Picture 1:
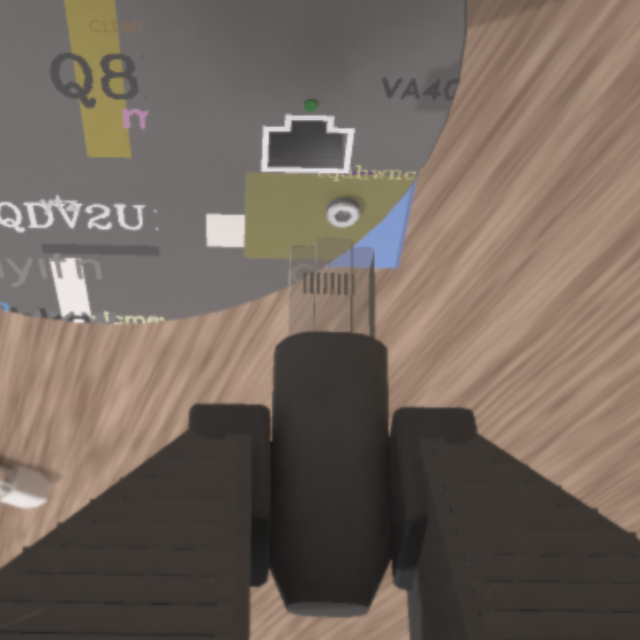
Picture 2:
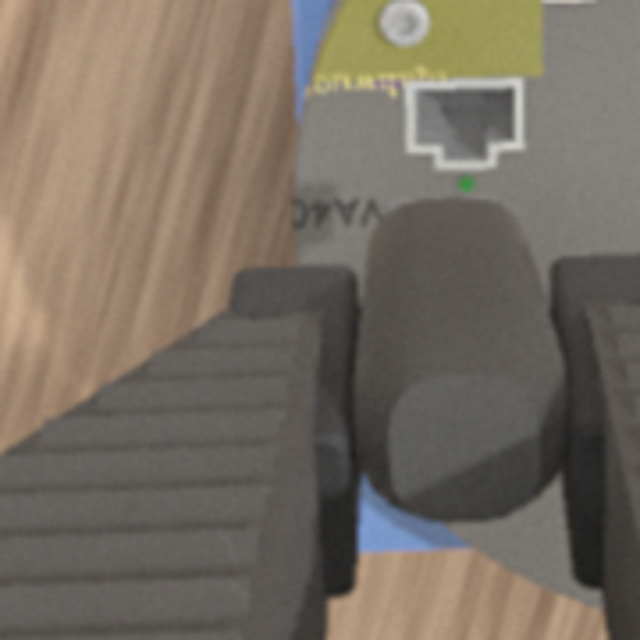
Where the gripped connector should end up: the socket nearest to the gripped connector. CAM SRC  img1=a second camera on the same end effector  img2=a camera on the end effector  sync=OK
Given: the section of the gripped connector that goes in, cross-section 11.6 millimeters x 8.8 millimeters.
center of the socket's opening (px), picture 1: (307, 150)
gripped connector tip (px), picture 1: (330, 258)
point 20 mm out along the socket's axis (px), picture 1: (309, 243)
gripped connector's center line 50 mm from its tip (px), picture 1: (327, 610)
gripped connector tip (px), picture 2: (444, 229)
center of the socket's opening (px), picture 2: (464, 115)
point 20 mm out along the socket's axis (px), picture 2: (470, 197)
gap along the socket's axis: 23.9 mm
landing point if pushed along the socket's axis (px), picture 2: (441, 126)
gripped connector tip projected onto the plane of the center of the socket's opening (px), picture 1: (325, 144)
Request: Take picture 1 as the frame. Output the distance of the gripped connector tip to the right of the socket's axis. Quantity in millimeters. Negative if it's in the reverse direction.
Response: +3.0
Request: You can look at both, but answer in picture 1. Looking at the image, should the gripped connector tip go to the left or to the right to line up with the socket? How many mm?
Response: left, 3.0 mm
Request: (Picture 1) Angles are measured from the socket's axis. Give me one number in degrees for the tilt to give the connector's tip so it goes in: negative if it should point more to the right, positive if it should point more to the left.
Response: +3°
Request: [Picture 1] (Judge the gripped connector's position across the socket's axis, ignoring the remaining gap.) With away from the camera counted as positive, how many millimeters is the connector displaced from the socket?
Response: -1.0 mm
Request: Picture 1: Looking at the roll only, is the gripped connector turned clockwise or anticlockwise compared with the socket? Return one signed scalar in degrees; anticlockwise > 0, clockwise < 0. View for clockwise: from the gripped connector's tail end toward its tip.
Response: 0
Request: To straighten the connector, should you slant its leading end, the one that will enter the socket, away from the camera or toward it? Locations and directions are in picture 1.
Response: away
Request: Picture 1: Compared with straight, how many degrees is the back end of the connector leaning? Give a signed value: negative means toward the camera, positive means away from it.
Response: +12°
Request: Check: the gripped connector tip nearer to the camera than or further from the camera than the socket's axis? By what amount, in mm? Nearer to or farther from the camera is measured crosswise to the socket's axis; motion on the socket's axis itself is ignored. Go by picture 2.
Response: further, 1.3 mm
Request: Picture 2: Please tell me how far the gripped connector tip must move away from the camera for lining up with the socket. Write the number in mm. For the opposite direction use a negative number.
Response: -1.3
